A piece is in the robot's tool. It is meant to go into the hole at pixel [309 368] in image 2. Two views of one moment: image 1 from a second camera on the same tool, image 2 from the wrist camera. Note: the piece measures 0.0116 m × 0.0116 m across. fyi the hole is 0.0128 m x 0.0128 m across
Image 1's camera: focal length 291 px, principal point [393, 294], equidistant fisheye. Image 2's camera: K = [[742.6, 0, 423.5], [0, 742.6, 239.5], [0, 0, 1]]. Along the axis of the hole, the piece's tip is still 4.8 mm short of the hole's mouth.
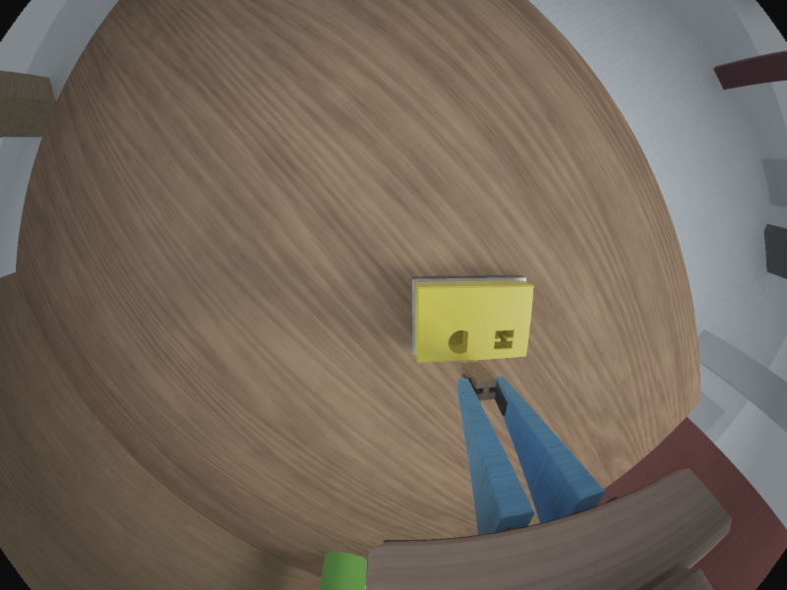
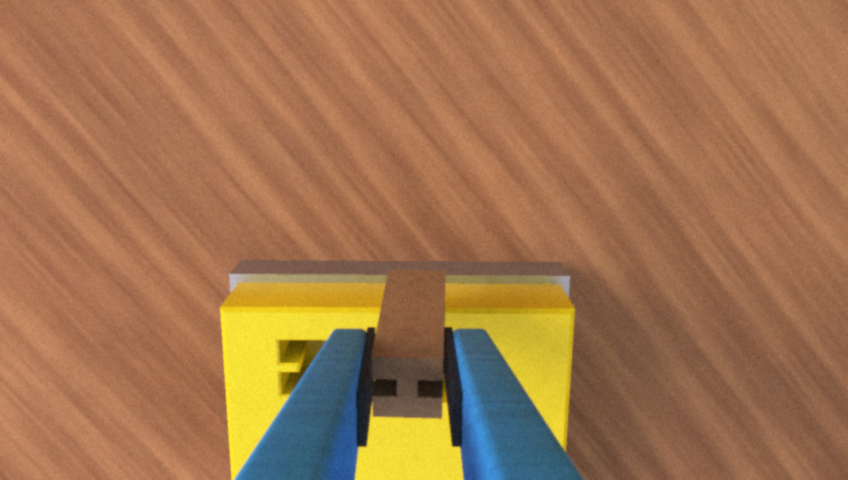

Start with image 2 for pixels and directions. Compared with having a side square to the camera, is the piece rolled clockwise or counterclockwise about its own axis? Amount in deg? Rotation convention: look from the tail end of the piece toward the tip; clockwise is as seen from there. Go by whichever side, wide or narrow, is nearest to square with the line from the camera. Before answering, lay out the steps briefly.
Across its tip, its midline runs from [388, 295] to [445, 296]
Square to the camera, that would run from [388, 292] to [445, 298]
So it's rolled about 5° counterclockwise
Answer: 5 degrees counterclockwise

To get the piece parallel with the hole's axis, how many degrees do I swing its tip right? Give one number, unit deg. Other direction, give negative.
-1

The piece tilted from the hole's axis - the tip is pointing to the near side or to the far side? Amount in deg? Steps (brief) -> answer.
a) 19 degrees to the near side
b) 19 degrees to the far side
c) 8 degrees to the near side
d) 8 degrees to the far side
If it were straight, the piece would be seen about 19° from end-on
It's seen about 27° from end-on
Its tail end leans 27 - 19 = 8° to the far side, so its tip points to the near side
Answer: c

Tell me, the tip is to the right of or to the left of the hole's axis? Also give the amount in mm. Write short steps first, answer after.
Tip at [416, 295], hole at [309, 368]
Gap along the axis ≈ 4.8 mm
Pushed straight in, it lands at [416, 288]
Its miss has a component of 90.0 px right
Scale that way ≈ 4.69 px/mm
Offset = 90.0 / 4.69 = 19.2 mm
Answer: 19.2 mm right

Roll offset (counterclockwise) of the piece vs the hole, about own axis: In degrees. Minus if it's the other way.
0

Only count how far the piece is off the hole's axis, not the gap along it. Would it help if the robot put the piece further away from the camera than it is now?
Yes

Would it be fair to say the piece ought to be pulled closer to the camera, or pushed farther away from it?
pushed
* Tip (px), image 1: [469, 370]
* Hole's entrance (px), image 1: [503, 340]
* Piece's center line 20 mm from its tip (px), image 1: [478, 381]
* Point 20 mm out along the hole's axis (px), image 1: [514, 352]
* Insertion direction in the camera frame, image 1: [0.02, -0.22, 0.98]
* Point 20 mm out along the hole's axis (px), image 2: [294, 412]
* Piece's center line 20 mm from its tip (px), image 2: [411, 346]
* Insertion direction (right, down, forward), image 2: [-0.01, -0.26, 0.97]
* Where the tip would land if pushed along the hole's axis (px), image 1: [468, 367]

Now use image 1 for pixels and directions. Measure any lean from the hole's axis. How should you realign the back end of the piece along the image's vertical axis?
Tilt it down

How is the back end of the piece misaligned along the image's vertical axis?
Tilted up

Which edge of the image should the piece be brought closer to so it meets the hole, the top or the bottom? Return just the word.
top
